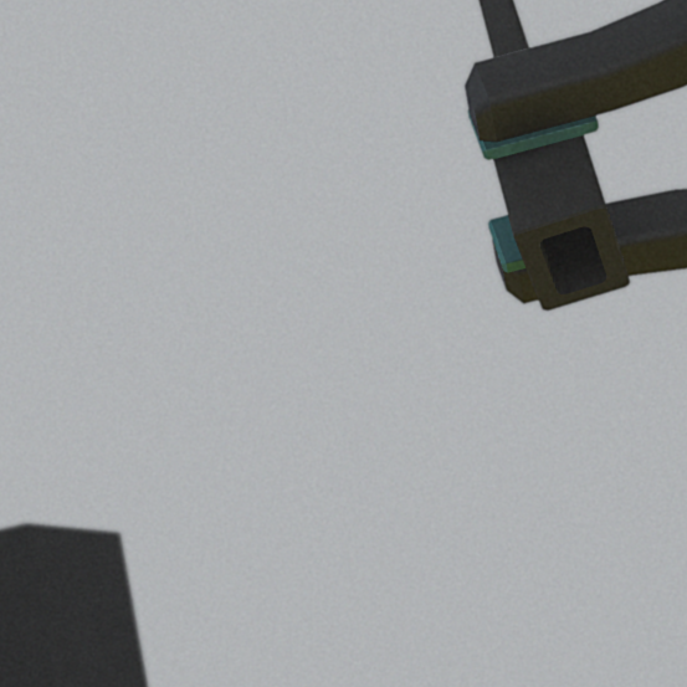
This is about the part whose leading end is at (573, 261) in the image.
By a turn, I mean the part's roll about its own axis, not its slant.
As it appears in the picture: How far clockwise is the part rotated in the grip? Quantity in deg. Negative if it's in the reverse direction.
-8

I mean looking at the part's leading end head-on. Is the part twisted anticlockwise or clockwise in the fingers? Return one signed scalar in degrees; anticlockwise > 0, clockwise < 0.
+8
